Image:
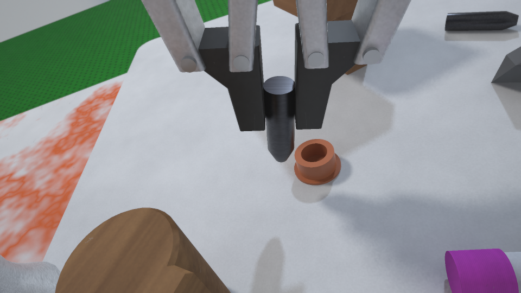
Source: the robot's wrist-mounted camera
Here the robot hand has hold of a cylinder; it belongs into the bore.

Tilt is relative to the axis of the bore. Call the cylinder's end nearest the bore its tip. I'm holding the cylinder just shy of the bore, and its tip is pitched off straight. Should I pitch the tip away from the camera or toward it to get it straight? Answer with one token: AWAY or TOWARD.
TOWARD
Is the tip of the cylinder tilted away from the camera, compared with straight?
Yes
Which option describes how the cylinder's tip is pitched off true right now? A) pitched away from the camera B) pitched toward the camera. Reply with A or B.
A
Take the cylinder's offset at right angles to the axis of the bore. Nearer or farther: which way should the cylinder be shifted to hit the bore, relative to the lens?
Farther
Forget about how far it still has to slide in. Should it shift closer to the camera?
No
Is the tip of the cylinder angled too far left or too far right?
Too far left
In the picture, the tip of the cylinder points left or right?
left
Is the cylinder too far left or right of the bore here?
left
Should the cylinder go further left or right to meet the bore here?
right
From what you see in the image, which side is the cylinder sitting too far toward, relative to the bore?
The left
